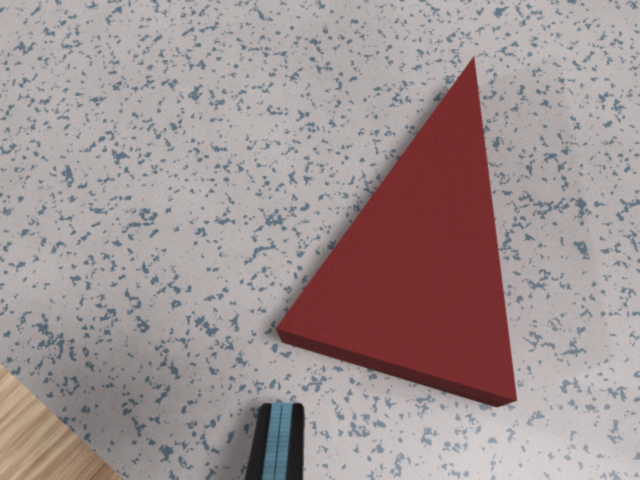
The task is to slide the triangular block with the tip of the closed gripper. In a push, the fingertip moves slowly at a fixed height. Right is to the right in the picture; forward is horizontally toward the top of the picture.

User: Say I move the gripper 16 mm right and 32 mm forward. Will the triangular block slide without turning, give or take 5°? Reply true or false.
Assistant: false

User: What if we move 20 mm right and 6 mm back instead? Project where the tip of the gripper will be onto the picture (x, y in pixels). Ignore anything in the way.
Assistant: [367, 436]
